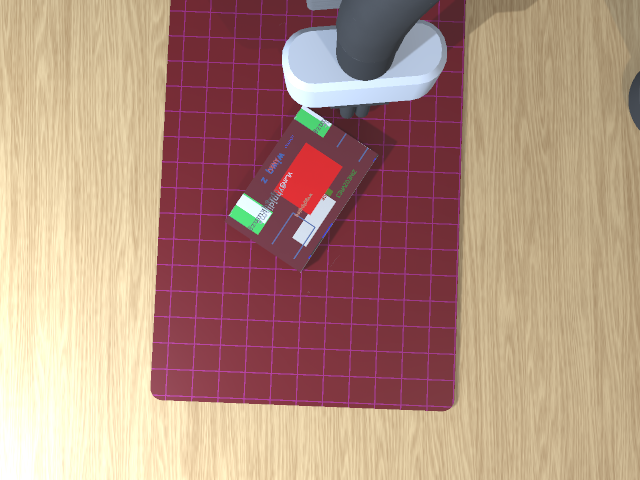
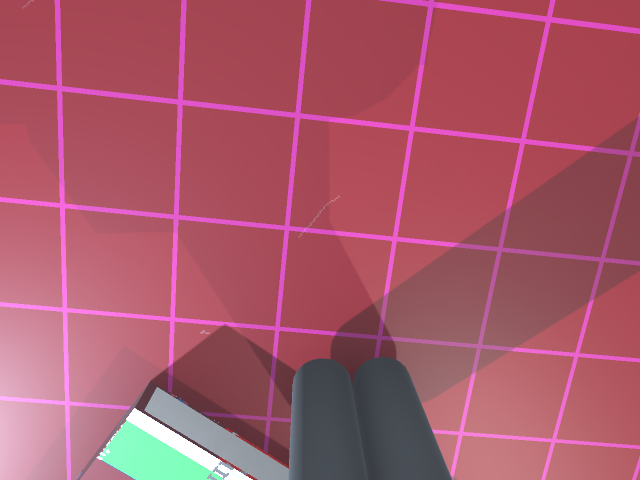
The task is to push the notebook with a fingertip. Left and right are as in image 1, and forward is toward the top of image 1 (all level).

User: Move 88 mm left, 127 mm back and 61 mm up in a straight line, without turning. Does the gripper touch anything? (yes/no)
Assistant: yes
